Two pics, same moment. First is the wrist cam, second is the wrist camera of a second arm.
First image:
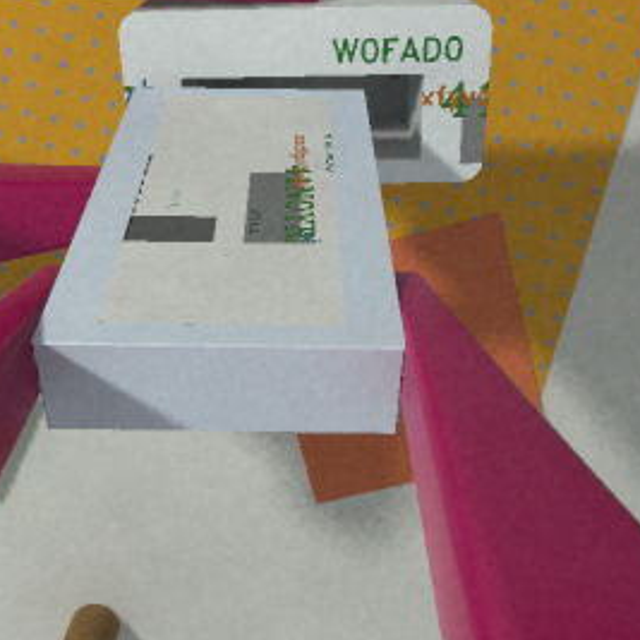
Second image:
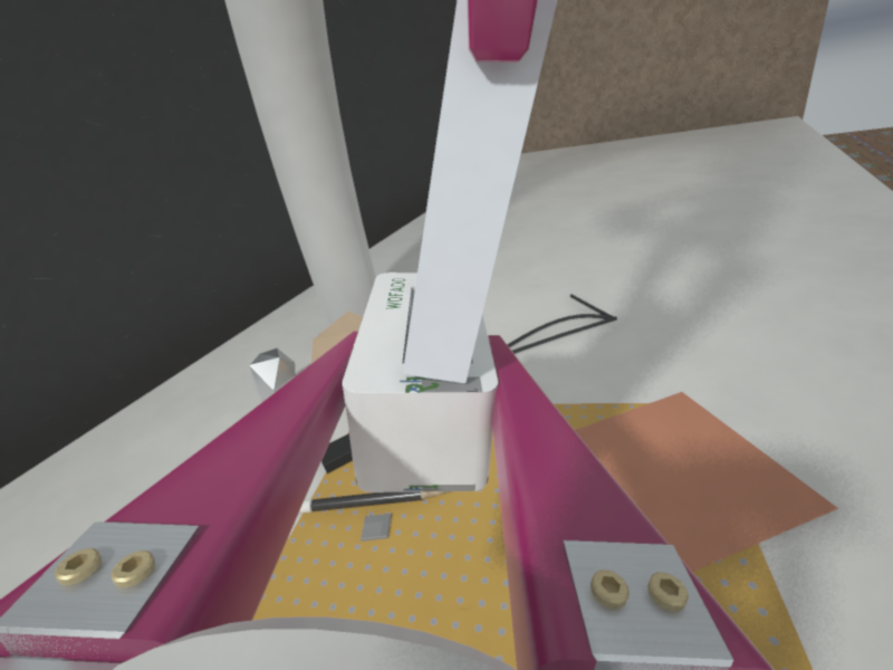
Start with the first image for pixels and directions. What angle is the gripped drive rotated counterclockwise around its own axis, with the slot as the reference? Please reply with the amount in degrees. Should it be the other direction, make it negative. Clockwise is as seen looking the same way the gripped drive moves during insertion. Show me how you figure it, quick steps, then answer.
Across its tip, its midline runs from [138, 120] to [361, 123]
Matched to the slot, that would run from [138, 124] to [362, 119]
So it's rolled about 2° clockwise
Answer: -2
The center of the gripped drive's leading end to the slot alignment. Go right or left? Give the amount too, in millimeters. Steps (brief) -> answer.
Tip at [249, 121], slot at [302, 119]
Gap along the axis ≈ 1.7 mm
Pushed straight in, it lands at [250, 119]
Its miss has a component of 52.2 px left
Scale that way ≈ 4.1 px/mm
Offset = 52.2 / 4.1 = 12.7 mm
Answer: right, 12.7 mm
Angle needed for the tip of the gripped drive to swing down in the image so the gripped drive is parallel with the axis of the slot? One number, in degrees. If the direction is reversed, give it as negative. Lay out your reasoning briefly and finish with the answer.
Tip at [249, 121]
50 mm back along its center line: [238, 225]
If it were straight, that would be at [234, 189]
The difference has a component of 37.4 px down in the image
At about 4.87 px/mm, that's 37.4 / 4.87 = 7.7 mm
Its tail end leans asin(7.7 / 50) = 9° that way, so its tip points up in the image
Answer: 9
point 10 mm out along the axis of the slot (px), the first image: [302, 130]
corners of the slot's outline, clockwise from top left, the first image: [180, 78], [423, 73], [420, 158], [186, 163]
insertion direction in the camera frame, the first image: [0.02, -0.42, 0.91]
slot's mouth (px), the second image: [437, 318]
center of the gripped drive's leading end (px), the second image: [437, 331]
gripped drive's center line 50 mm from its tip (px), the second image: [466, 170]
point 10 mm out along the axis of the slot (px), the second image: [437, 292]
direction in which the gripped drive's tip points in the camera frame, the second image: [-0.17, 0.86, 0.49]
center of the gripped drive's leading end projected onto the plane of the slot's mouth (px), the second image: [436, 336]
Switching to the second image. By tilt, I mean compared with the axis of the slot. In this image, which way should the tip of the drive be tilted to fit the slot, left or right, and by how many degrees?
Right, 9 degrees
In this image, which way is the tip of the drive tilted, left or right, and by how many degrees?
Left, 9 degrees
